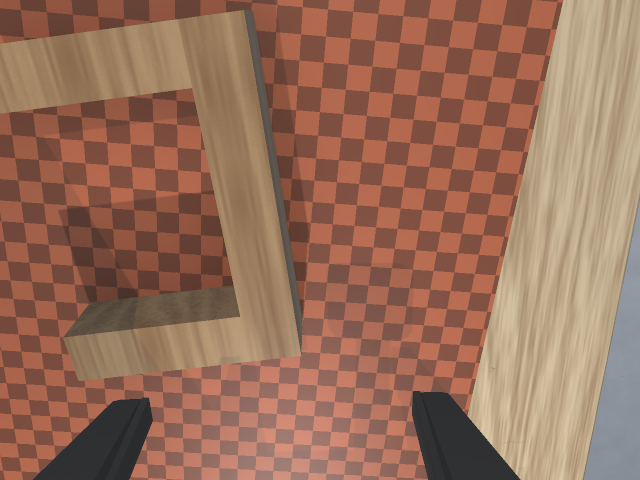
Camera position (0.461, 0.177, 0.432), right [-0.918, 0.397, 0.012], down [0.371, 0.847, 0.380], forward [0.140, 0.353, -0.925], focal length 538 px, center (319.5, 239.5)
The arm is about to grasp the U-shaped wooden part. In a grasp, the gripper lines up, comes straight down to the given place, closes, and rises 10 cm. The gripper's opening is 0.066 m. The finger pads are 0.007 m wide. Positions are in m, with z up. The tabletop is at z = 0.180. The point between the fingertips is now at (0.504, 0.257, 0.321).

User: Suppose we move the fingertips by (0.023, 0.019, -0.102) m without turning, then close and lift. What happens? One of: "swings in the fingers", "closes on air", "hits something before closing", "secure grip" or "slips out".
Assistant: closes on air

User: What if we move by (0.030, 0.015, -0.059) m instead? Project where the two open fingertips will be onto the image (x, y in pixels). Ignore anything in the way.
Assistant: (146, 358) and (324, 354)

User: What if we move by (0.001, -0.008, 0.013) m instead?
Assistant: (113, 421) and (405, 414)

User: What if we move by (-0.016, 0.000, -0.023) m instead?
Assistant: (221, 337) and (450, 332)

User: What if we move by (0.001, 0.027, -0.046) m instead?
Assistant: (223, 378) and (411, 374)
